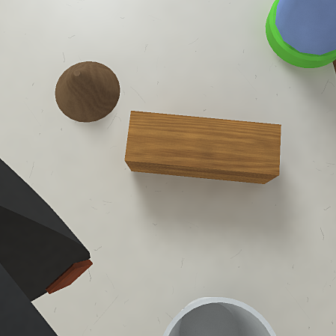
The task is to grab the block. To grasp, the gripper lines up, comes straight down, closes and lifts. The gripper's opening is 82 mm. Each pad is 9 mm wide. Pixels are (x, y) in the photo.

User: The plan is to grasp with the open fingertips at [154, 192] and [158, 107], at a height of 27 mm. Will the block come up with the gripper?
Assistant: Yes.
